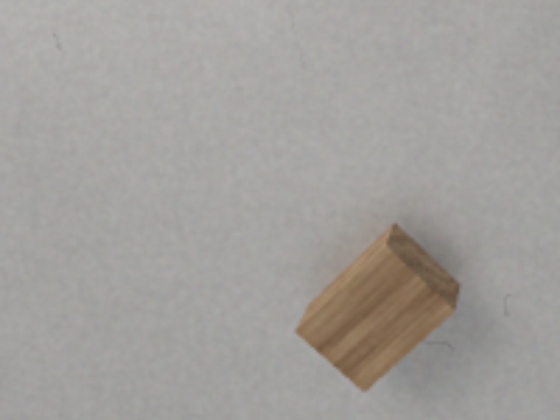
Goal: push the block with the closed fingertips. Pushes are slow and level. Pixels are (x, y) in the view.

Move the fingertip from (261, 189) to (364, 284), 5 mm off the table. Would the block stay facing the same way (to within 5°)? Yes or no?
Yes
